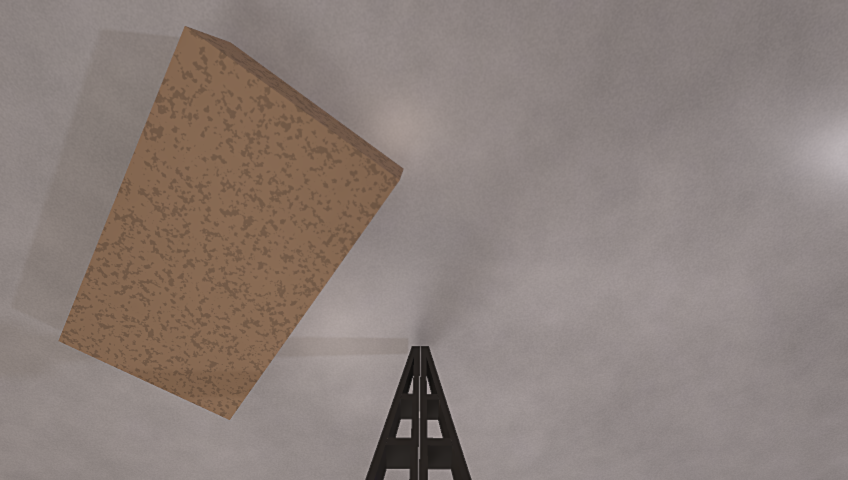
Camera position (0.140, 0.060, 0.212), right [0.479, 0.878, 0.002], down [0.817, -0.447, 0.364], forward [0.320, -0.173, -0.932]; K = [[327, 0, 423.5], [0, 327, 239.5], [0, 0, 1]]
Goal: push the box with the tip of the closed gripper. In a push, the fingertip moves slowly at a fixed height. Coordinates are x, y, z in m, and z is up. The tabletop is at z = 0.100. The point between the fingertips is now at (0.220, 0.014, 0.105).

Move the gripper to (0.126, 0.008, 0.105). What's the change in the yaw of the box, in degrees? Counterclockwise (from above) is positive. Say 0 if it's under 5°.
37
